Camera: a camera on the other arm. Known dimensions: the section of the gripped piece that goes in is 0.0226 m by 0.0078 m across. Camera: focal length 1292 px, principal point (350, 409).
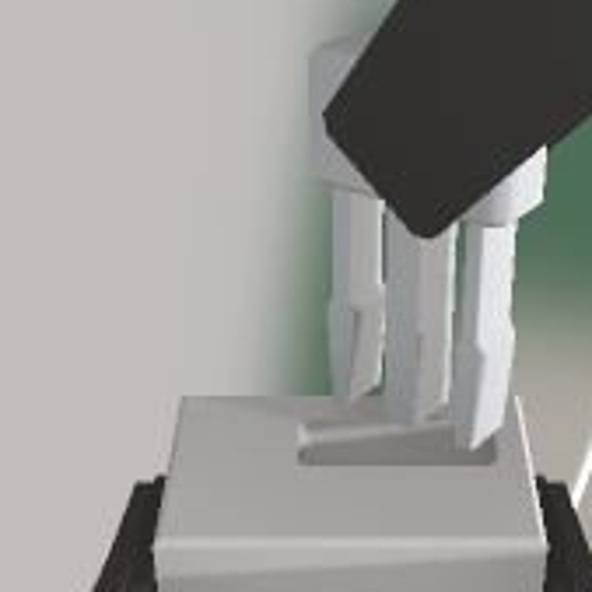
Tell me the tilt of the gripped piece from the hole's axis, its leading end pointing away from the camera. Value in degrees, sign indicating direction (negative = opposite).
-4.1

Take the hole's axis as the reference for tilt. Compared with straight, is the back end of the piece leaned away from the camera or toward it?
Away from the camera

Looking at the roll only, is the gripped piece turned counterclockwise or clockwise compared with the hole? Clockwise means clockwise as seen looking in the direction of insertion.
Clockwise

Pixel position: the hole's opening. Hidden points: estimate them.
(396, 442)

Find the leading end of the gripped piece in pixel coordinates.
(416, 412)

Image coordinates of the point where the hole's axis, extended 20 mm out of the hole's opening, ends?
(400, 300)

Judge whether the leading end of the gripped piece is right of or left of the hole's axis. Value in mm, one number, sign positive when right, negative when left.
2

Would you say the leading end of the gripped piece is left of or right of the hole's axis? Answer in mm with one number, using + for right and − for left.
2

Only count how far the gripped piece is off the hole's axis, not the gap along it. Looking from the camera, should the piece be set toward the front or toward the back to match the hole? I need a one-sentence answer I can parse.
It should be set toward the front.

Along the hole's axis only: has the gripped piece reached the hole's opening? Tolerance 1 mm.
Yes

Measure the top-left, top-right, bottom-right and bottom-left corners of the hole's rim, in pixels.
(298, 420), (492, 420), (499, 466), (296, 466)

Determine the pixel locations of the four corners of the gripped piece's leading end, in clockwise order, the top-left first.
(332, 401), (367, 376), (503, 423), (470, 451)

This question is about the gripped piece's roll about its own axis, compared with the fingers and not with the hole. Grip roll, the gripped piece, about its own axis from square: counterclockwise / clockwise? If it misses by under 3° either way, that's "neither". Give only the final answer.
neither

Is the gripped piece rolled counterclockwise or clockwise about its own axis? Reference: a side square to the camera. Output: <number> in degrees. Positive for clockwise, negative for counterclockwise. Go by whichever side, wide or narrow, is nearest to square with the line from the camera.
32.0

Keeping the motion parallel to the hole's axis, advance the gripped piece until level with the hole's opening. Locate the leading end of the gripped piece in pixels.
(416, 418)

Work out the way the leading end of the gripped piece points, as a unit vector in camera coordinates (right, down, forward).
[0.00, 0.86, 0.51]

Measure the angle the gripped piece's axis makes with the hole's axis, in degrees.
4.1°
